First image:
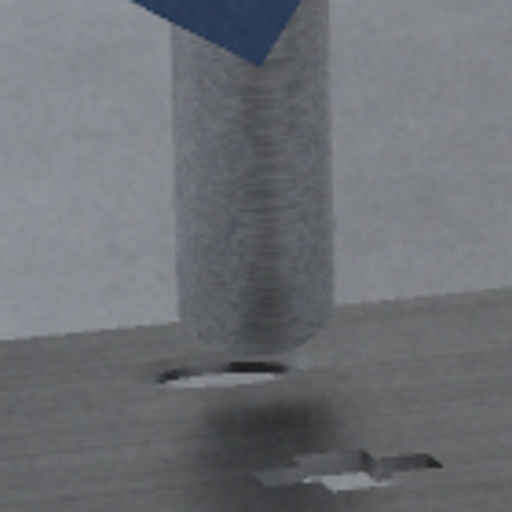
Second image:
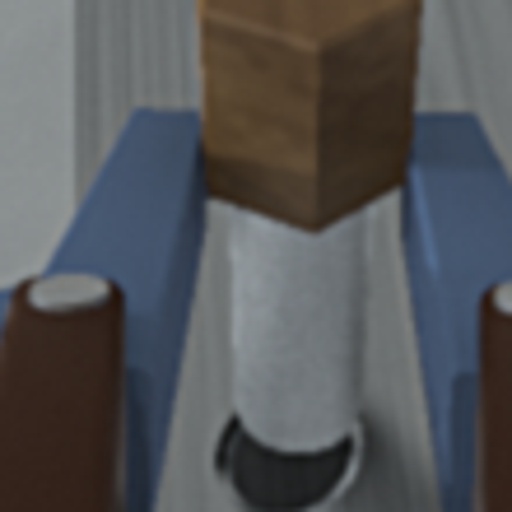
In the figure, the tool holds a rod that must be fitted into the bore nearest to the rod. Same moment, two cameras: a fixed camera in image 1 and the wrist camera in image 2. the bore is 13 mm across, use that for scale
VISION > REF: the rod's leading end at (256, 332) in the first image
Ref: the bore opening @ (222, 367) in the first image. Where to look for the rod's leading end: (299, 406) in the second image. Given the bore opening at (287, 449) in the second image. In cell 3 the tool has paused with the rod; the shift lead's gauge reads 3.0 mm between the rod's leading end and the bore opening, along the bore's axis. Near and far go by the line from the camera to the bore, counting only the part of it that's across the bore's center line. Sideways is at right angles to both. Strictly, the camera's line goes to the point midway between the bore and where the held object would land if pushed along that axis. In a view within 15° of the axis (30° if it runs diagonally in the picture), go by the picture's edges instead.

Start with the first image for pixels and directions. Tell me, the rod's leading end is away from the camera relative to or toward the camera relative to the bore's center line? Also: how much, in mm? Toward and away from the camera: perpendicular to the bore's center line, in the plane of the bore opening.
1.6 mm toward
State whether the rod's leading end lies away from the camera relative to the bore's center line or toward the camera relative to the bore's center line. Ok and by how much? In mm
1.6 mm toward
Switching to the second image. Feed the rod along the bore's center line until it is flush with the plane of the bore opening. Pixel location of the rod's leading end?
(306, 422)
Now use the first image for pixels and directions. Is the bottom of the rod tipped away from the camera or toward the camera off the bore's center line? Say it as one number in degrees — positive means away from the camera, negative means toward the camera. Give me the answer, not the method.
14
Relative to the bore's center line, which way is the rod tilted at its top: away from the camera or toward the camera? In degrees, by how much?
14° toward
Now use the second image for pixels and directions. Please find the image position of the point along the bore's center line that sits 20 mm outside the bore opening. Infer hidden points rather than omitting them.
(237, 337)
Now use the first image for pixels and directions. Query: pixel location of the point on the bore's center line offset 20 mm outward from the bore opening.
(204, 122)
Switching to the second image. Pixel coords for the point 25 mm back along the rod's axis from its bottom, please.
(301, 248)
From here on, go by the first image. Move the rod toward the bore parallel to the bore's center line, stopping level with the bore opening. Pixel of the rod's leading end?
(259, 369)
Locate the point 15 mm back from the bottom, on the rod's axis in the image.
(252, 158)
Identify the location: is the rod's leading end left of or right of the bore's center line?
Right
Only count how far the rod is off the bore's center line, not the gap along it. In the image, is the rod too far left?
No
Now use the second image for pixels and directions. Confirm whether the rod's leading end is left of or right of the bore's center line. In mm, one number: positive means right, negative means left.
2.7
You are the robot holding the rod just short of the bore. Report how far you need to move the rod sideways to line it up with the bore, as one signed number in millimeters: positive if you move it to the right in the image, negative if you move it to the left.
-2.7 mm
